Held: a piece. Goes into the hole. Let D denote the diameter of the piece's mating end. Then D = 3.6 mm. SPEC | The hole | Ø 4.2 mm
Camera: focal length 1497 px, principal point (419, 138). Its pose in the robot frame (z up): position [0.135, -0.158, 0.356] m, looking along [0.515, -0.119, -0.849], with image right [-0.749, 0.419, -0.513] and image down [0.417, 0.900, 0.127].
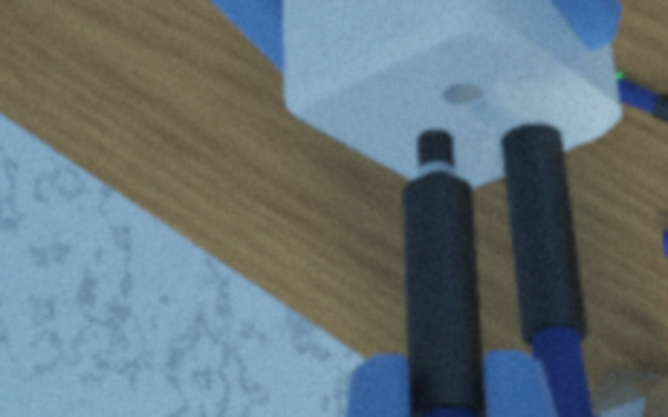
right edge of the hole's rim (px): (482, 92)
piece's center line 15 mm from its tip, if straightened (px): (446, 278)
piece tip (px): (435, 138)
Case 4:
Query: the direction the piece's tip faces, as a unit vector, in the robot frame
[-0.04, -0.83, -0.55]
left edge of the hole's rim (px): (442, 95)
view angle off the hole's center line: 59 degrees
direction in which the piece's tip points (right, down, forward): [-0.03, -0.84, 0.54]
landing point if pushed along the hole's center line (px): (429, 73)
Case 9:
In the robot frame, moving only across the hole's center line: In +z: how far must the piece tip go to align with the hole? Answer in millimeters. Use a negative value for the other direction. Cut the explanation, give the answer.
-4.8
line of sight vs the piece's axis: 57 degrees
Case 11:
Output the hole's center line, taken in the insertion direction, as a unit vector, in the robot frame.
[-0.06, -0.87, -0.49]
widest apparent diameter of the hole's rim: 40 px
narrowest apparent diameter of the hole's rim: 21 px
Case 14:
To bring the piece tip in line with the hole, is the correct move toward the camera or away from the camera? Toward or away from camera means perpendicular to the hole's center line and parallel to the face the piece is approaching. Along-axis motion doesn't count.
away
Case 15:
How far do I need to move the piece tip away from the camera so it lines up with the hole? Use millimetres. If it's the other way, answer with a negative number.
4.6
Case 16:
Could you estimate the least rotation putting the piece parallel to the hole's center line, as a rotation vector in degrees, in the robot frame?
[-4, 1, -1]
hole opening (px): (462, 94)
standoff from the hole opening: 7.5 mm
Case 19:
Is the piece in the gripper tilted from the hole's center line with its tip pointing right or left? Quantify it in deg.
2 degrees right
